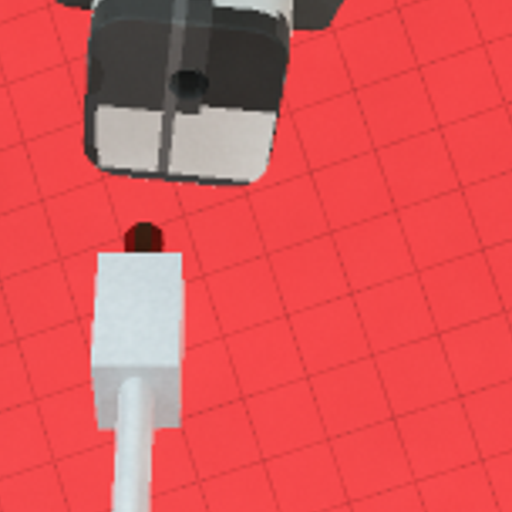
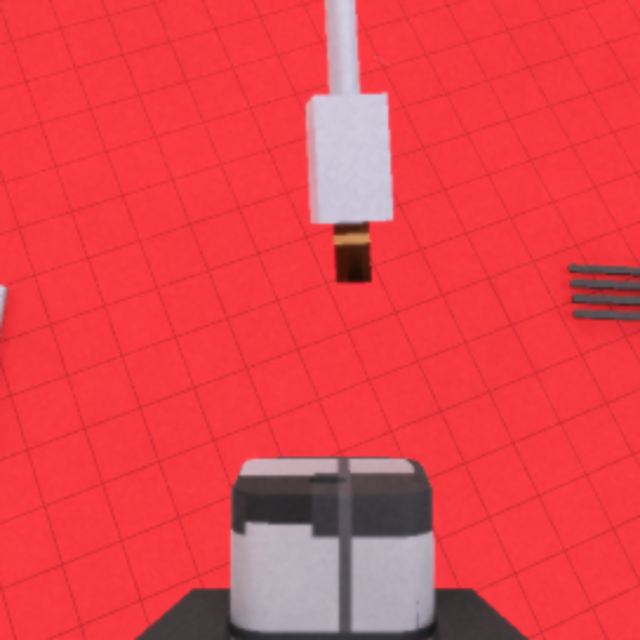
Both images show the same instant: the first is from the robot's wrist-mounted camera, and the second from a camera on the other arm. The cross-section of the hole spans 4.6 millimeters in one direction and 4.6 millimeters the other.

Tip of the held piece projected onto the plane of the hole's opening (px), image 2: [353, 479]
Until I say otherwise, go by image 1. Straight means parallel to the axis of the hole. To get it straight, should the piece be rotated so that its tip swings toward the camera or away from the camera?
Toward the camera
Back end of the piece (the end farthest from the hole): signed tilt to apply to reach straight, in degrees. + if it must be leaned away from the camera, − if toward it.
2°
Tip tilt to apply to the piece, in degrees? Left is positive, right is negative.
-3°
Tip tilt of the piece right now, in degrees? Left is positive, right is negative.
+3°
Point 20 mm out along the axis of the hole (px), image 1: [175, 215]
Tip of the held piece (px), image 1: [144, 235]
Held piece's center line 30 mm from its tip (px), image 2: [341, 35]
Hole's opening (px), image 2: [327, 480]
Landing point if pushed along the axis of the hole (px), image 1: [162, 83]
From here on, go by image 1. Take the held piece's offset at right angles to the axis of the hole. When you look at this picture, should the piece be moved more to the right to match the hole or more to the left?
right
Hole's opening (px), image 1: [188, 84]
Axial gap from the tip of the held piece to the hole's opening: 23.1 mm
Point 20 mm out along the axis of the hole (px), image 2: [328, 308]
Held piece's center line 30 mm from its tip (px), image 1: [133, 460]
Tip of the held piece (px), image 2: [353, 282]
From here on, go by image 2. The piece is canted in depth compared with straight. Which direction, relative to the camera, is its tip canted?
Away from the camera
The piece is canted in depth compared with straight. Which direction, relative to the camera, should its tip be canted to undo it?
Toward the camera
